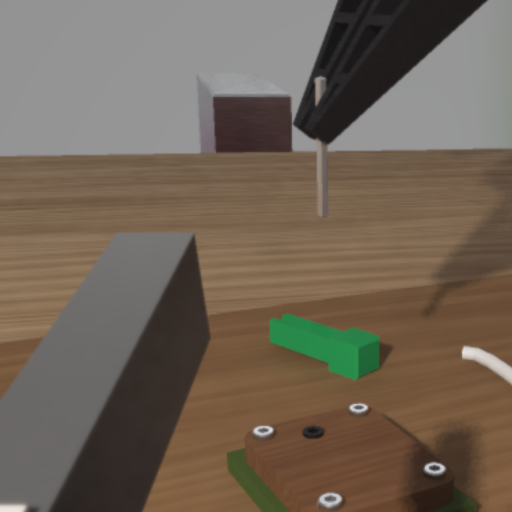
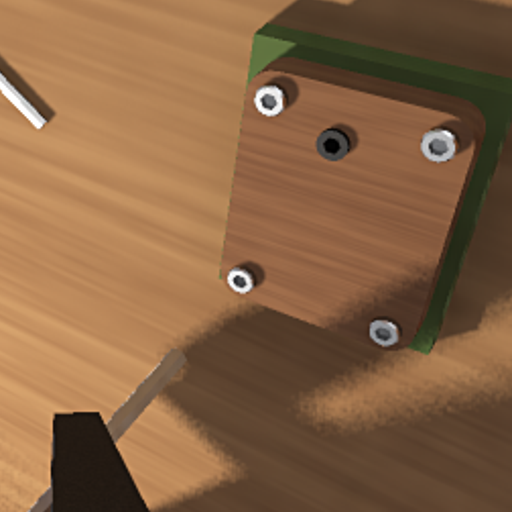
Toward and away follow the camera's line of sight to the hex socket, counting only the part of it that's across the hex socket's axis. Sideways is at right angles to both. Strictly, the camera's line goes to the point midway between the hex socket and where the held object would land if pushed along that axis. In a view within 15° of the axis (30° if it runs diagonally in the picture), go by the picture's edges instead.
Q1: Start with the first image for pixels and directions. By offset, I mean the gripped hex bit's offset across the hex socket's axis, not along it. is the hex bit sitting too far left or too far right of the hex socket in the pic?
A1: too far right
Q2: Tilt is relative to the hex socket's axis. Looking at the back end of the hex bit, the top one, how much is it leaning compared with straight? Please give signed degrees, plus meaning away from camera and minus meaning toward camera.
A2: -5°
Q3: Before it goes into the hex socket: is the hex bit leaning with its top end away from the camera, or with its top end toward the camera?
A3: toward
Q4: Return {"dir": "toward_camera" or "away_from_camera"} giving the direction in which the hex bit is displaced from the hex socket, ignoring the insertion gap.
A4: {"dir": "toward_camera"}
